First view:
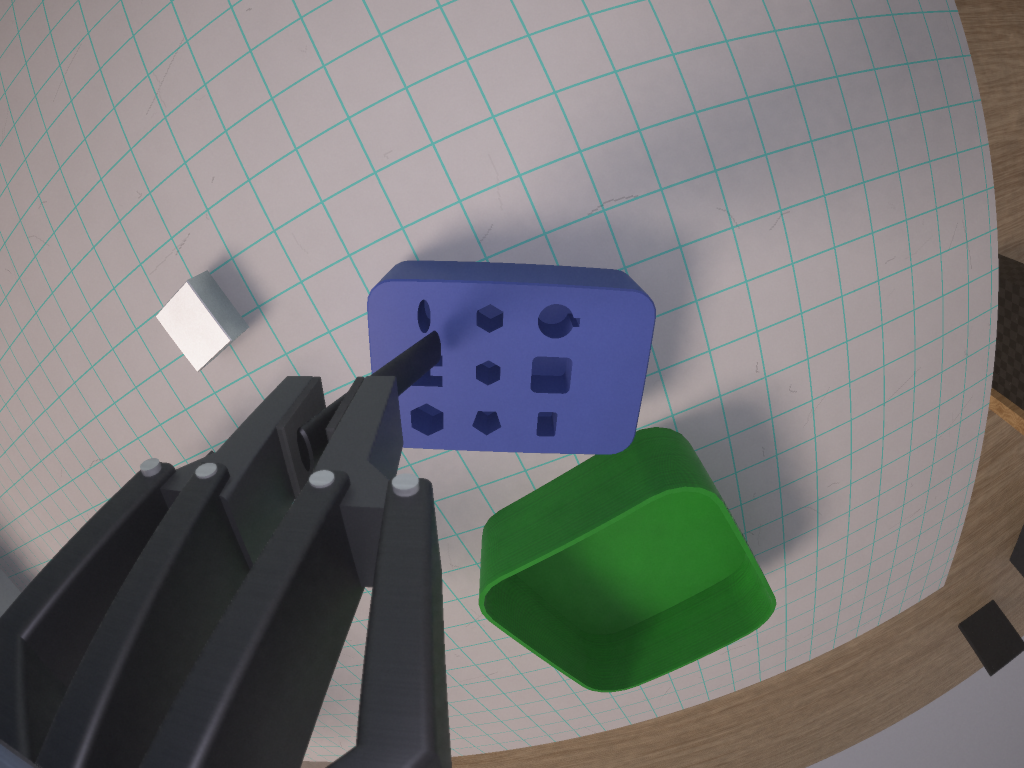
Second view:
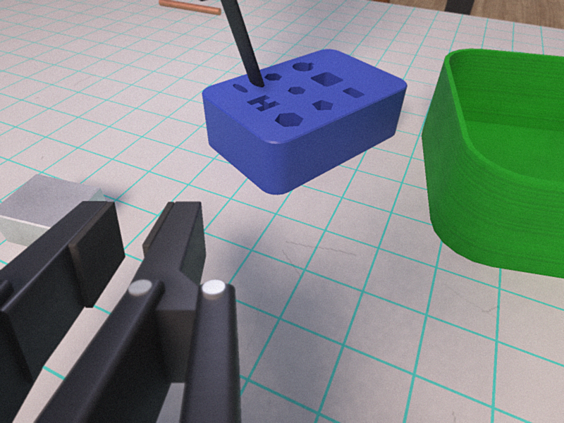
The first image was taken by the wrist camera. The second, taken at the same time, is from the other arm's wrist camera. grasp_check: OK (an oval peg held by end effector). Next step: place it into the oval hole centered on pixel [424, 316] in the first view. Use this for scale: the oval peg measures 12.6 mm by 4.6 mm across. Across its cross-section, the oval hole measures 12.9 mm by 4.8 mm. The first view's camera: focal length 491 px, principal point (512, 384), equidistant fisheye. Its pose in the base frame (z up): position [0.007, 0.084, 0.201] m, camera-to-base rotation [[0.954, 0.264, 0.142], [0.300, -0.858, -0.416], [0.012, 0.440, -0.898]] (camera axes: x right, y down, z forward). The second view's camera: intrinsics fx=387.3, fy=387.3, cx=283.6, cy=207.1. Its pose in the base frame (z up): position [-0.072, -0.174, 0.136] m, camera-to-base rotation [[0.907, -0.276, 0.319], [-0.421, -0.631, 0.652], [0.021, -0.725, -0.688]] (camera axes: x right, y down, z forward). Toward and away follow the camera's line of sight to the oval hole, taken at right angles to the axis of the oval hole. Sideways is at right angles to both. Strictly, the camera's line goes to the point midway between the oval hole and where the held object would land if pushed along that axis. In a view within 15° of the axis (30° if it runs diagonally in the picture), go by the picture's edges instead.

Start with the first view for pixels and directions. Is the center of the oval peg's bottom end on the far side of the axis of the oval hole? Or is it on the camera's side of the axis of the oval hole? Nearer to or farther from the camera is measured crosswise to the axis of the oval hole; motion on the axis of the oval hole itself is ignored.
far side
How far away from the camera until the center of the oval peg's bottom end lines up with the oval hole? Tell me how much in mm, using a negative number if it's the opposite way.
-7
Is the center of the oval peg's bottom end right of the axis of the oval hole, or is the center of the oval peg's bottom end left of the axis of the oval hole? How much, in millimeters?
right, 8 mm
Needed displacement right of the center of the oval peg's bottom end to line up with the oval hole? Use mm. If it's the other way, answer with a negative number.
-8
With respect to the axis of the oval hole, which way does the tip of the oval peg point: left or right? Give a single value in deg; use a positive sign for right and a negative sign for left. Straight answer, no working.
17
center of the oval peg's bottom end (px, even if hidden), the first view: (436, 346)
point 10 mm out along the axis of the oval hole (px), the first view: (419, 325)
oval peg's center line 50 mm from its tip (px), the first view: (359, 406)
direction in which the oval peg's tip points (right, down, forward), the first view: [0.29, -0.39, 0.87]
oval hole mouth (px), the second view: (240, 88)
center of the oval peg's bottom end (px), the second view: (257, 83)
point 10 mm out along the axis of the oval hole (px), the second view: (239, 71)
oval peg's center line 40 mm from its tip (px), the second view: (233, 13)
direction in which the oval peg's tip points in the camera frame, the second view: [0.23, 0.57, 0.79]
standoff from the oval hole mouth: 5 mm
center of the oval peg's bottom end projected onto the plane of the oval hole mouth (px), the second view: (257, 92)
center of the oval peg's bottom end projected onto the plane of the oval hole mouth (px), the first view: (437, 341)
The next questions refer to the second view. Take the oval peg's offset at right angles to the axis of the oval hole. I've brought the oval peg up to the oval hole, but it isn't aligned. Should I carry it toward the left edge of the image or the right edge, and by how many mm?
The left edge, 10 mm
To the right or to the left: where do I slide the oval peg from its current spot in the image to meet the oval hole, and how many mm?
To the left, 10 mm
